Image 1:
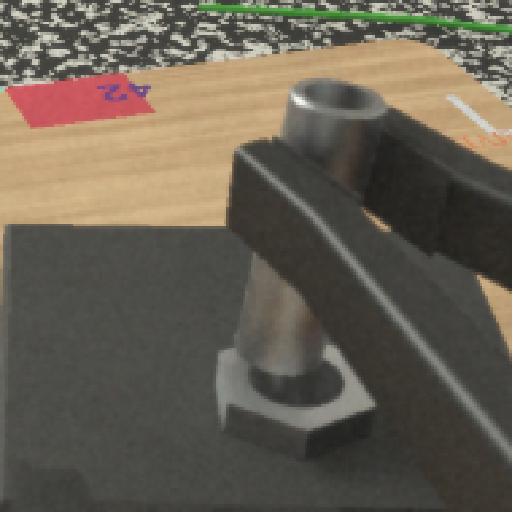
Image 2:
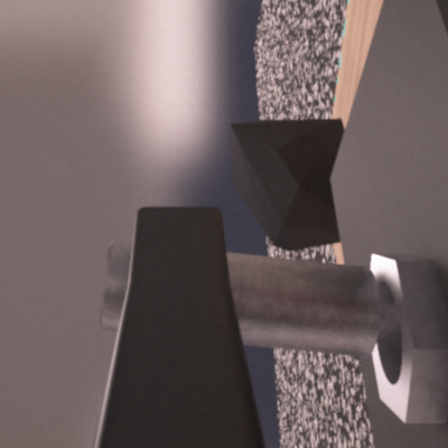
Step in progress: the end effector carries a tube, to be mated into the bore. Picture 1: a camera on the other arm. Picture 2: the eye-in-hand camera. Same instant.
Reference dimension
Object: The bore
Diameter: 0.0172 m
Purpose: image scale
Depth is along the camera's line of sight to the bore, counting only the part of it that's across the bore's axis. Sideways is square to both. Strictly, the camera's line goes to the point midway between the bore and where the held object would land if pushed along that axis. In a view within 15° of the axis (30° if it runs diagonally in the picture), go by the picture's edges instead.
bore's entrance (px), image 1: (295,378)
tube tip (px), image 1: (278,351)
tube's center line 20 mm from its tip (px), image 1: (301,253)
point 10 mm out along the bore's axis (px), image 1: (303,332)
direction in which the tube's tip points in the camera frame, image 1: [-0.09, 0.83, 0.55]
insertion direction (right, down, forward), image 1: [0.00, 0.80, 0.60]
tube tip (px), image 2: (366,311)
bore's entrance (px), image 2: (387,332)
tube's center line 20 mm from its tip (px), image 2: (260,300)
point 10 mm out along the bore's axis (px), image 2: (331,332)
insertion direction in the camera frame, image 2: [1.00, 0.00, 0.00]
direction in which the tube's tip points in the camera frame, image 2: [0.99, 0.11, 0.02]
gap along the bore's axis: 0.0024 m
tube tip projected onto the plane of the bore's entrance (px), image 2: (379,311)
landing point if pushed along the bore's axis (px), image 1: (276,361)

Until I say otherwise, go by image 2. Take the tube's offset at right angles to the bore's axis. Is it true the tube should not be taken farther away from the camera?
Yes

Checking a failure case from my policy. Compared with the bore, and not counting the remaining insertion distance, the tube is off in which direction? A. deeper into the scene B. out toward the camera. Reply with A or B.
A

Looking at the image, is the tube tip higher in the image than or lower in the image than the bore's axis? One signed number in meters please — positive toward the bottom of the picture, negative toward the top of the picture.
-0.0036

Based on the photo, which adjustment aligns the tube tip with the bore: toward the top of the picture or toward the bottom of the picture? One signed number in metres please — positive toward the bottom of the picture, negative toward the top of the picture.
0.0036

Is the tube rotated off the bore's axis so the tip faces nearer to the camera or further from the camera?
further

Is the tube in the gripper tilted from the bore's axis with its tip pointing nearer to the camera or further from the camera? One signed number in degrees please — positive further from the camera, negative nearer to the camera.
3
